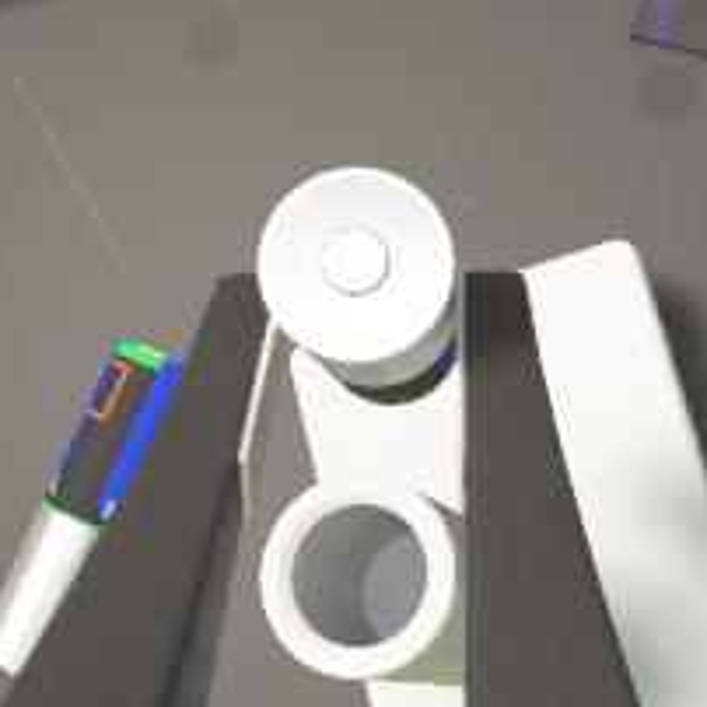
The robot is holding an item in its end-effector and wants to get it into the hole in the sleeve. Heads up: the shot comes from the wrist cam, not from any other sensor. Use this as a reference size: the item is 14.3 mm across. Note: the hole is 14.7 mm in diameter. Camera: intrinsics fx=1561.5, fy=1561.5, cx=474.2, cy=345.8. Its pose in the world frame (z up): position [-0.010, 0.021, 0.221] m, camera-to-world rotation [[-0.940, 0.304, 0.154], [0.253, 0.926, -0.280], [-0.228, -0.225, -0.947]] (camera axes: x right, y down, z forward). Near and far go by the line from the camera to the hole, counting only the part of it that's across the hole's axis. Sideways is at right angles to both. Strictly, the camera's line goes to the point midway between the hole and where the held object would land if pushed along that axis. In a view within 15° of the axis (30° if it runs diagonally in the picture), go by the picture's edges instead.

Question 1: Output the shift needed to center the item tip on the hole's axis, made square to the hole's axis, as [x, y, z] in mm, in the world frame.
[10.2, 22.3, 0.0]

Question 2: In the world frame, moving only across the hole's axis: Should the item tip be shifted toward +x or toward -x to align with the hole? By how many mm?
+x, 10.2 mm

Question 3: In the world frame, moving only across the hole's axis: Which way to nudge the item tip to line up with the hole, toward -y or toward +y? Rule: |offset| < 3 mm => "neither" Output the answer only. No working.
+y

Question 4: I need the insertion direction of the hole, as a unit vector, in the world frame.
[0.00, 0.00, -1.00]

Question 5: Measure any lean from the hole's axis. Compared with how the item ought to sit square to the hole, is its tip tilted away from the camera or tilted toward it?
Away from the camera

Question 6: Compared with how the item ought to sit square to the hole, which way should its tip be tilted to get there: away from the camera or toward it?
Toward it

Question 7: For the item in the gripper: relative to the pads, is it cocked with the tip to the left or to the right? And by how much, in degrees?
0°

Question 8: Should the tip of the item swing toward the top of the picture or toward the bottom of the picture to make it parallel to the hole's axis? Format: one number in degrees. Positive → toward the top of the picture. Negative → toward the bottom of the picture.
0

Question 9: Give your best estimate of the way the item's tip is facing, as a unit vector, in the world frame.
[0.18, -0.19, -0.97]

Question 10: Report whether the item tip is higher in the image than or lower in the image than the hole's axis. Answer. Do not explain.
higher

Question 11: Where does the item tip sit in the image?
(392, 337)

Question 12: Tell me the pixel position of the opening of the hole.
(355, 574)

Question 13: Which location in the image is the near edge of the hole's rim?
(416, 609)

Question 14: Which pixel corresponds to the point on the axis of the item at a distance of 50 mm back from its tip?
(355, 263)

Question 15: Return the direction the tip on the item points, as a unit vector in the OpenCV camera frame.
[0.00, 0.10, 0.99]

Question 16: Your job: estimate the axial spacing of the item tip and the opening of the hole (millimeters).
1.8 mm

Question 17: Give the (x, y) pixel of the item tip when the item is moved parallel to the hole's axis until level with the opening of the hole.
(396, 341)

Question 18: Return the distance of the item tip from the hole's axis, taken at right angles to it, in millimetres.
24.5 mm
